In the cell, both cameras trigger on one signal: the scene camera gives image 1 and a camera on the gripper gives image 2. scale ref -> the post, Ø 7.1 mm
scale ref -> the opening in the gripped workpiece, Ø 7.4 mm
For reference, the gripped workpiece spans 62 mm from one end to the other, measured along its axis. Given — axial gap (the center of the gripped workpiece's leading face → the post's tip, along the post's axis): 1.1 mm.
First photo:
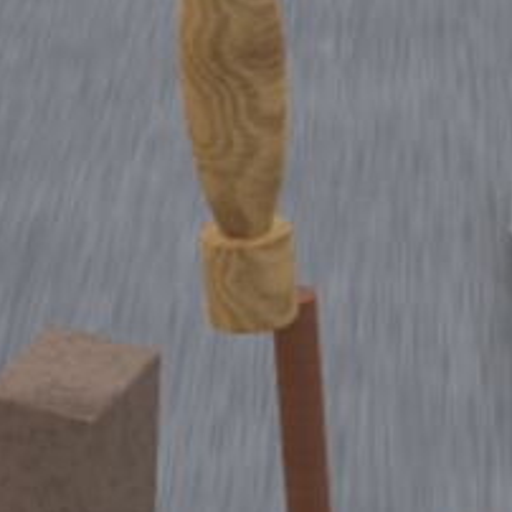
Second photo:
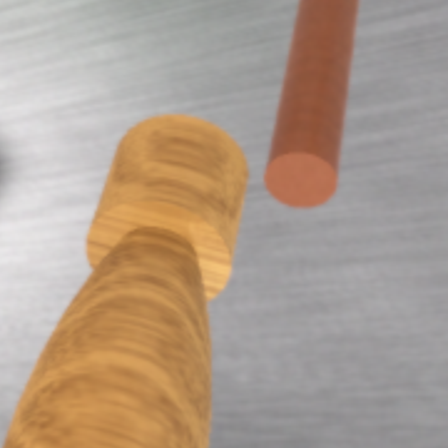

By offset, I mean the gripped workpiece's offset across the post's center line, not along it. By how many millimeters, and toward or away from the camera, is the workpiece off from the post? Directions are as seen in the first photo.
9.9 mm toward the camera.
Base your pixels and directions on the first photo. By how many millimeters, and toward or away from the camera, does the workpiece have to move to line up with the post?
9.9 mm away from the camera.
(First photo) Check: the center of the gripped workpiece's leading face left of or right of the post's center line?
Left
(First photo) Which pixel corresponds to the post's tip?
(293, 294)
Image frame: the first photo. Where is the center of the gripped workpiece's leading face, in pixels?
(252, 316)
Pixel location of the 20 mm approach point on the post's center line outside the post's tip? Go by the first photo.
(284, 169)
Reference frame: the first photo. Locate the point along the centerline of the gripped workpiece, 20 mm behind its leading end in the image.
(242, 188)
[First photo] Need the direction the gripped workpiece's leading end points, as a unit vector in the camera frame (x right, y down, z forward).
[0.11, 0.91, 0.39]
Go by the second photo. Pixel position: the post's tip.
(300, 180)
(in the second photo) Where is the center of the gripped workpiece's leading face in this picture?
(181, 167)
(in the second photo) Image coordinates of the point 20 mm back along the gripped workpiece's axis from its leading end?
(144, 306)
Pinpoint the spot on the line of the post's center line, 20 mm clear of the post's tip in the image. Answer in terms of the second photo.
(277, 326)
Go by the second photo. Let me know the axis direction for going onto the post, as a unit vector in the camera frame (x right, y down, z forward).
[0.29, -0.63, 0.72]
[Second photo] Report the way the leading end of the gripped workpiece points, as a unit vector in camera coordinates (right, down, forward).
[0.27, -0.62, 0.73]
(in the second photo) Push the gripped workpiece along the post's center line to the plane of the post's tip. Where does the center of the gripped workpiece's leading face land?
(183, 160)
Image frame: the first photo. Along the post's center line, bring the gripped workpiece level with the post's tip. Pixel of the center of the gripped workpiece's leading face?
(253, 323)
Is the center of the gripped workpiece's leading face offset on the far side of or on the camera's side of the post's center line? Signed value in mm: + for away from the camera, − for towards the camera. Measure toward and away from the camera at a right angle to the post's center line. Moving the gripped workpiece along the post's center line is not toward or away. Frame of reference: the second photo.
0.5
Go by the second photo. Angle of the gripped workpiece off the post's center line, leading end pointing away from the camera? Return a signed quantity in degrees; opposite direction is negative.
0.7
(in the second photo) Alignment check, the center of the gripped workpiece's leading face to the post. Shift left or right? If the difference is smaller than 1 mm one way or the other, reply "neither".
Right
